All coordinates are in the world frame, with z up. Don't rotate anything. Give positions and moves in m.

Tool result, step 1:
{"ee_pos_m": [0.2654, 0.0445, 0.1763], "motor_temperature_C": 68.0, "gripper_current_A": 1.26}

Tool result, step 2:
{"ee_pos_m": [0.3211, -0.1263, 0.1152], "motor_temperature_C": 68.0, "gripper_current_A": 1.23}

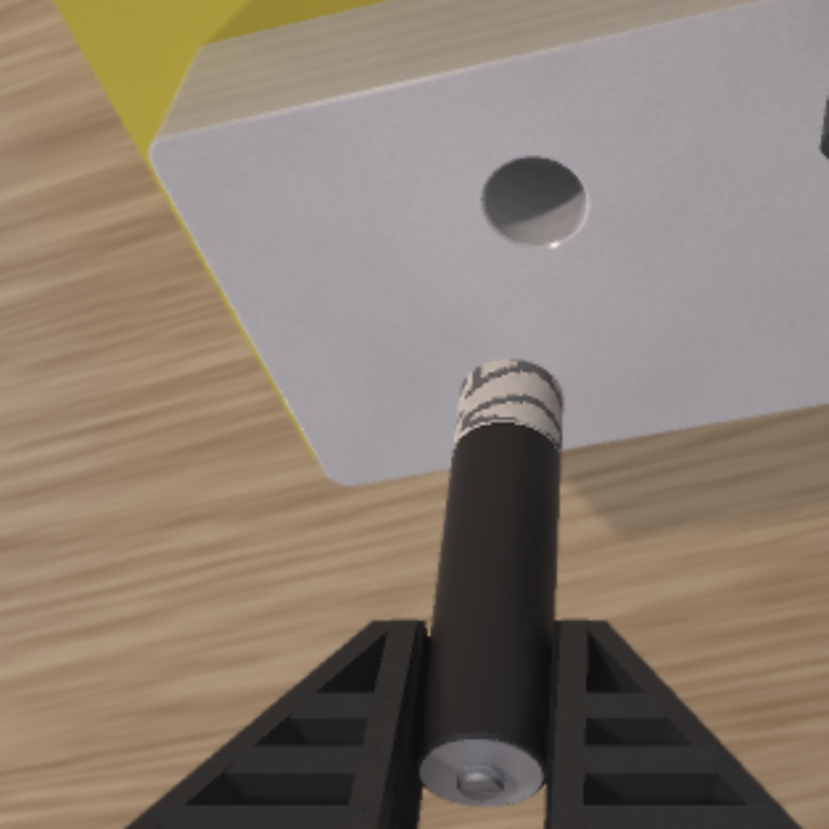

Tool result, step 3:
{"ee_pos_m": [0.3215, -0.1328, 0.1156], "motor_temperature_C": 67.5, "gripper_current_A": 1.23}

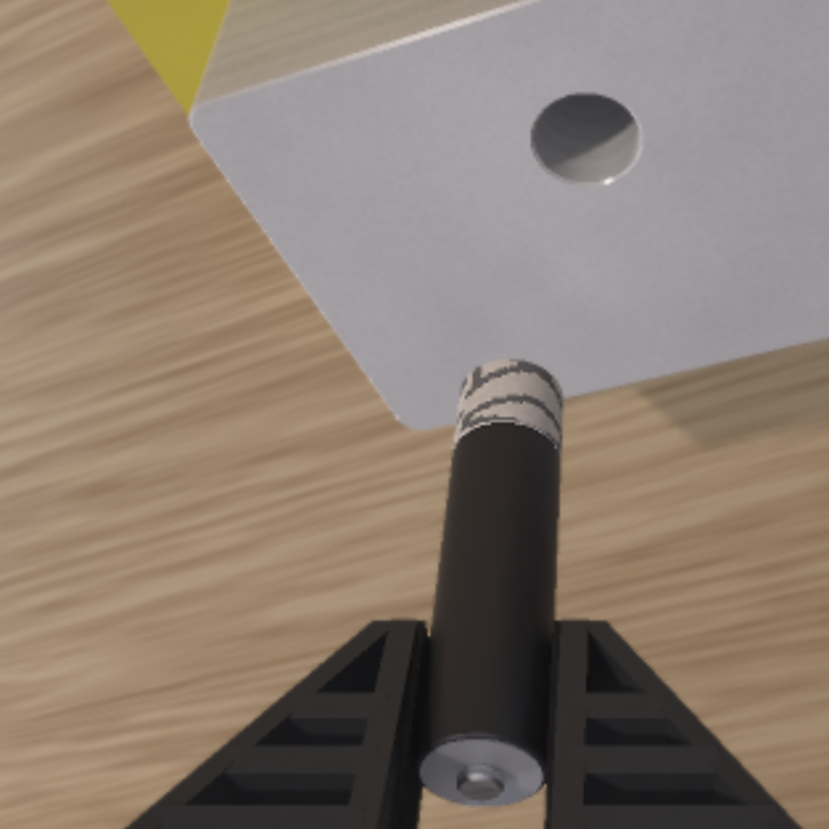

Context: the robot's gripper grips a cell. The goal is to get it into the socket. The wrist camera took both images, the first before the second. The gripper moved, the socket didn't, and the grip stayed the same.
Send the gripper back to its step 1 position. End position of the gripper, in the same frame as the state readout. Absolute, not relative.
[0.2654, 0.0445, 0.1763]
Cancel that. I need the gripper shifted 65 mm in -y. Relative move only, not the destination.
[0.0000, -0.0650, 0.0000]
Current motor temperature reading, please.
67.5 C
